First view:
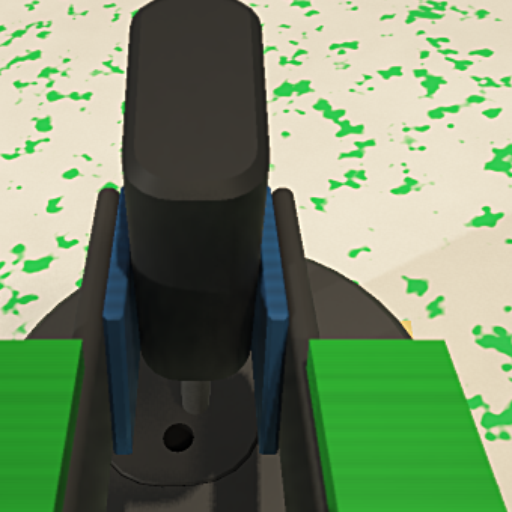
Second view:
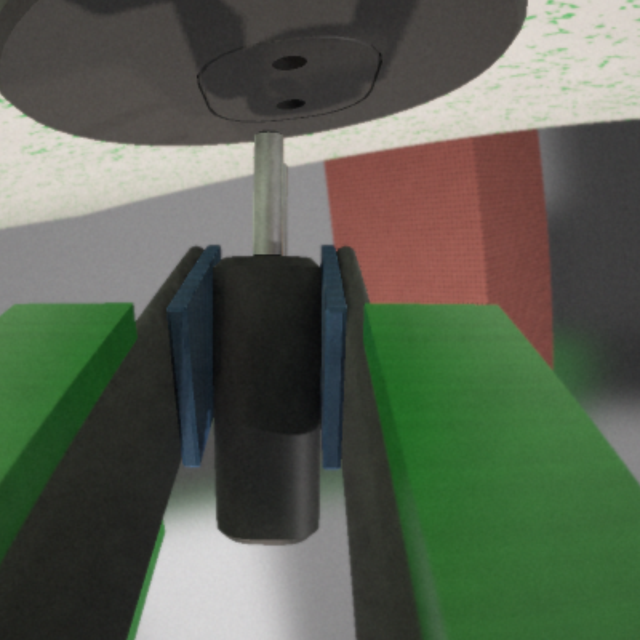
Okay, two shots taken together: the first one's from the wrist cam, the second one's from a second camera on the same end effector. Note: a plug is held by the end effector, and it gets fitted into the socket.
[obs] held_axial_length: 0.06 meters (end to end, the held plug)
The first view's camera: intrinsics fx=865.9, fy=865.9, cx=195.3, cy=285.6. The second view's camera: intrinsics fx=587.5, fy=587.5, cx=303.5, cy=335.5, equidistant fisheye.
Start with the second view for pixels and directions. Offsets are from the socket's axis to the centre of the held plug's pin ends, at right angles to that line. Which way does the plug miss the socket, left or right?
left

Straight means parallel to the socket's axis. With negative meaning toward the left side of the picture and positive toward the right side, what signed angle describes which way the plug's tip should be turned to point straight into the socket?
-7°

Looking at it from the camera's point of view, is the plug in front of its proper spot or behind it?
behind

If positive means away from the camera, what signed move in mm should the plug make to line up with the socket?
-0.9 mm

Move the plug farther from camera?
No
